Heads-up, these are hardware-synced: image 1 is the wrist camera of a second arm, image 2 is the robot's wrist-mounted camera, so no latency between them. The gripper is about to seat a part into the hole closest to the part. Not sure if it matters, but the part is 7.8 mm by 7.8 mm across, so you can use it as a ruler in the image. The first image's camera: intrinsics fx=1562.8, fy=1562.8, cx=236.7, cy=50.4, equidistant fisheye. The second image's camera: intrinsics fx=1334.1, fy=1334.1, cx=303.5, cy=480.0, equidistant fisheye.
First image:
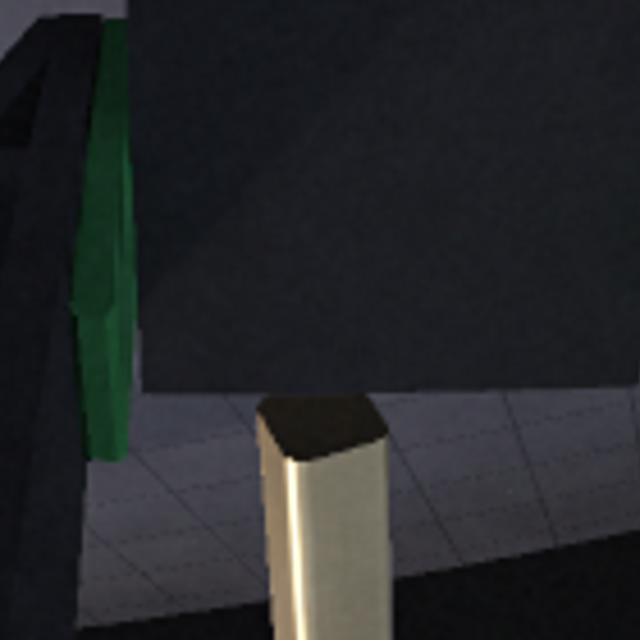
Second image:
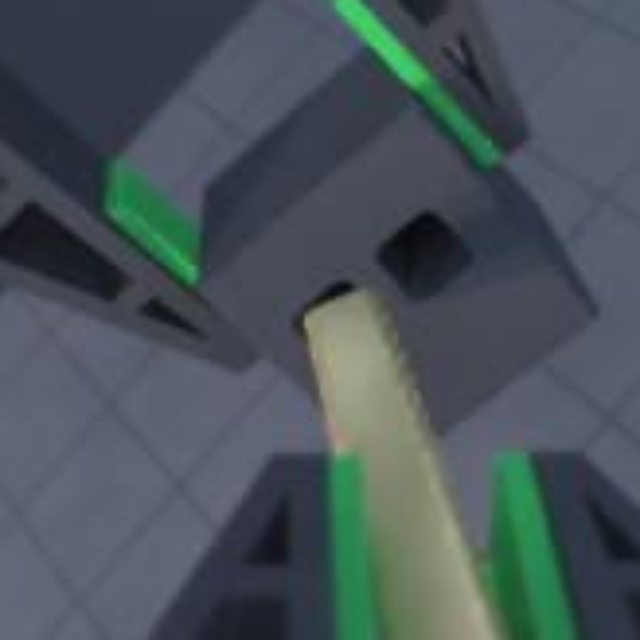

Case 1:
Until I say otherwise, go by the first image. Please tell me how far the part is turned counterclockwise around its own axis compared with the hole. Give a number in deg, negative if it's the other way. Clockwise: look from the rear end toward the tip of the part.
-20

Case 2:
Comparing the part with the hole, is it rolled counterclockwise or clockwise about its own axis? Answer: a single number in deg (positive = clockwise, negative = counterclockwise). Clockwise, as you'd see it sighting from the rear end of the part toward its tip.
20

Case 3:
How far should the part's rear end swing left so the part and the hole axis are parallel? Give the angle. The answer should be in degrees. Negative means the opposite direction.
4

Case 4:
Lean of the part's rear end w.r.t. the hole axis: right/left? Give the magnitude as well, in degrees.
4 deg right

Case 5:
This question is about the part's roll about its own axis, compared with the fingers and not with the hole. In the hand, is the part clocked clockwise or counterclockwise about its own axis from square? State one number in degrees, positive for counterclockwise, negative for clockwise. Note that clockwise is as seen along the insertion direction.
22

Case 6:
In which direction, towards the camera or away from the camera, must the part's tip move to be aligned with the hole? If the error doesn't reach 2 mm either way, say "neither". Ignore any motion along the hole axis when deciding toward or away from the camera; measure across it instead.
away
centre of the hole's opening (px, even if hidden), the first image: (280, 277)
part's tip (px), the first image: (322, 418)
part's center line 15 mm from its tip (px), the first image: (328, 565)
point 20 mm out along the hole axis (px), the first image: (276, 491)
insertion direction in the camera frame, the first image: [0.00, -0.89, -0.45]
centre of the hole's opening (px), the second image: (340, 324)
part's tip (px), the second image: (351, 332)
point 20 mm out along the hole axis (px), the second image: (354, 416)
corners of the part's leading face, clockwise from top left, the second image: (300, 314), (373, 283), (402, 350), (329, 379)
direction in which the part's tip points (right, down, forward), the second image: [-0.09, -0.49, 0.87]
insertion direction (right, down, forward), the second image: [-0.04, -0.53, 0.85]
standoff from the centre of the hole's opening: 10.3 mm
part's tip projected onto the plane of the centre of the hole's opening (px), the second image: (344, 290)
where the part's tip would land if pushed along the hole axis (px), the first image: (326, 300)

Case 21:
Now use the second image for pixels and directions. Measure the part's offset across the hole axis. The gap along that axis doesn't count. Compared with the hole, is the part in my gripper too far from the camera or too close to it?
It's too close to the camera.

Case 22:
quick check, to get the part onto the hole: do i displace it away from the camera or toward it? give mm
away from the camera, 3.9 mm
